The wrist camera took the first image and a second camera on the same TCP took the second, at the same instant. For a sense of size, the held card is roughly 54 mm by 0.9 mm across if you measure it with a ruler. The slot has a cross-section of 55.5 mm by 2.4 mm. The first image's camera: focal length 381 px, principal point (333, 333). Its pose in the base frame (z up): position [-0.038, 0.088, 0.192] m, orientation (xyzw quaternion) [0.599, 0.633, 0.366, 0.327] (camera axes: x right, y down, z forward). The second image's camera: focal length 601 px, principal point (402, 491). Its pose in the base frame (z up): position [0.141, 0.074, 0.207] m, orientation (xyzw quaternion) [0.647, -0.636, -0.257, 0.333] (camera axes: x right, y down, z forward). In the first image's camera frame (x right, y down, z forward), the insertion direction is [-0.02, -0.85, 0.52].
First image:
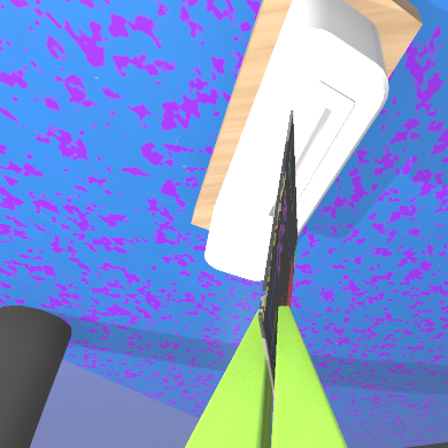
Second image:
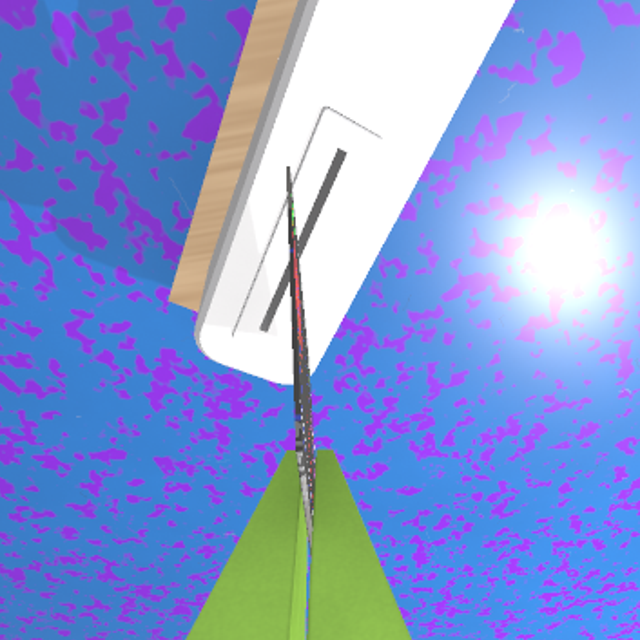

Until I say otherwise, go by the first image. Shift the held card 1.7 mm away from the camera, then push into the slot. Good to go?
Not yet. Tilt the held card's tail end 3° right and 2° away from the camera, pivoting on its tip. Roll it 27° clockwise, as seen from its tail end. Then make that move, and guide it straight in.
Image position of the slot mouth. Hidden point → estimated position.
(296, 169)
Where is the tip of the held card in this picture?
(294, 181)
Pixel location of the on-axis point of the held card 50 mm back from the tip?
(283, 276)
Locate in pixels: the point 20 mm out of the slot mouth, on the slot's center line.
(294, 202)
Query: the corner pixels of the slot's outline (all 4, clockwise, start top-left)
(326, 107), (332, 110), (273, 217), (268, 215)
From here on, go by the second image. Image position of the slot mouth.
(298, 250)
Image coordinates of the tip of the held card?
(299, 275)
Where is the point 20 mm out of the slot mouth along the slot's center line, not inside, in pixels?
(296, 291)
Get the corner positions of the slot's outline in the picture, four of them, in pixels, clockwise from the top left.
(338, 147), (347, 152), (267, 332), (258, 329)
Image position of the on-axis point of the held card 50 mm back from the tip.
(306, 411)
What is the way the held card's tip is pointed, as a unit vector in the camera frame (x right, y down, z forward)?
[-0.13, -0.78, 0.61]
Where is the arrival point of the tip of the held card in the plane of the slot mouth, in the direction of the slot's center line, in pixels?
(299, 256)
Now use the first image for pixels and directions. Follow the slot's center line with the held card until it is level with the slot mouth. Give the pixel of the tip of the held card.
(295, 165)
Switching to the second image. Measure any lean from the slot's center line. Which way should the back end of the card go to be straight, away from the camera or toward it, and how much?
Toward the camera, 2 degrees.
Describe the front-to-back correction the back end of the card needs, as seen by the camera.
Leaning toward the camera
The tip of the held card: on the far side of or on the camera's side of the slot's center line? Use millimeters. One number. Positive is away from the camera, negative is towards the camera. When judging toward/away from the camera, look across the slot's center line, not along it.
1.7
